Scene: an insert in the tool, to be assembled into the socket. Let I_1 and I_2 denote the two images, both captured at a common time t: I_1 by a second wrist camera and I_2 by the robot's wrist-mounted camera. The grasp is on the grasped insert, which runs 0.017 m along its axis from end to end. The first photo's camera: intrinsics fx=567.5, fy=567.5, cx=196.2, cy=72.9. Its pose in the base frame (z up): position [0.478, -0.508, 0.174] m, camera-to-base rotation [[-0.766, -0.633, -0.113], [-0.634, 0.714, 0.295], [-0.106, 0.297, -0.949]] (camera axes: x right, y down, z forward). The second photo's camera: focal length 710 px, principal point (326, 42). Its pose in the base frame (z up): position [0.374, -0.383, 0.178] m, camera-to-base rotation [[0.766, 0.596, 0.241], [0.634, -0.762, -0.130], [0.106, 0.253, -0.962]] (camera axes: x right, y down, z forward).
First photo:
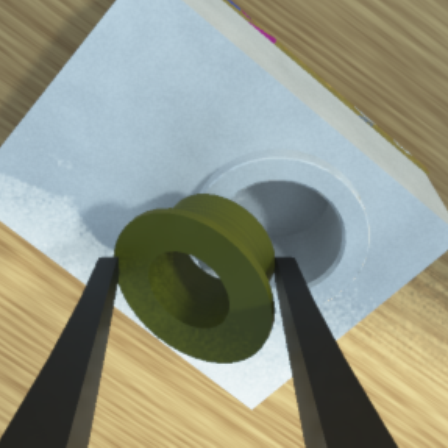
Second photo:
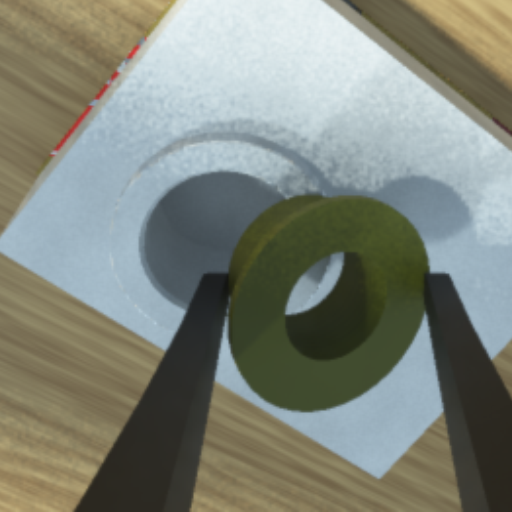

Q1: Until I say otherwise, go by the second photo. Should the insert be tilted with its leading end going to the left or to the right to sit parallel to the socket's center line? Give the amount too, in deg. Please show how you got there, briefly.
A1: Leading end at (298, 265)
10 mm back along its center line: (320, 288)
If it were straight, that would be at (302, 295)
The difference has a component of 18.6 px to the right
At about 5.32 px/mm, that's 18.6 / 5.32 = 3.5 mm
Its rear end leans asin(3.5 / 10) = 20° that way, so its leading end points to the left
=> 20 deg right

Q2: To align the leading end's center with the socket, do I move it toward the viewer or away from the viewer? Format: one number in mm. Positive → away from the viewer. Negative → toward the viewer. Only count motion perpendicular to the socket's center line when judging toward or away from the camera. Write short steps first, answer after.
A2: The second photo: leading end at (298, 265), socket at (223, 245)
The first photo: leading end at (218, 245), socket at (278, 238)
Let g be the gap along the axis, d the offset away from the second photo's camera, and s the offset to the right in the second photo
s ≈ 15.1 mm
In the second photo it looks 3.6 mm out along the axis: 0.51 g + 0.86 d - 0.08 s = 3.6
In the first photo it looks 1.6 mm out along the axis: 0.55 g - 0.83 d - 0.07 s = 1.6
Solving: g = 7.0 mm, d = 1.4 mm
=> -1.4

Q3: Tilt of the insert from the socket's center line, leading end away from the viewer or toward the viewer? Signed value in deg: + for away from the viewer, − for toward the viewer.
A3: +5

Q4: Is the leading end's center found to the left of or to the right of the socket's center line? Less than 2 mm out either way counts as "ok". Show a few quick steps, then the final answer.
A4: Leading end at (298, 265), socket at (223, 245)
Gap along the axis ≈ 7.0 mm
Pushed straight in, it lands at (296, 247)
Its miss has a component of 72.9 px to the right
Scale that way ≈ 4.82 px/mm
Offset = 72.9 / 4.82 = 15.1 mm
=> right
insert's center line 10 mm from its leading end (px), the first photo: (201, 270)
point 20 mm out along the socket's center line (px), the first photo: (281, 289)
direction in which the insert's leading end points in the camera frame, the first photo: [0.45, -0.34, 0.83]
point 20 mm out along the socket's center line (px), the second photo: (219, 303)
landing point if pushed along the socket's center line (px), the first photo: (220, 230)
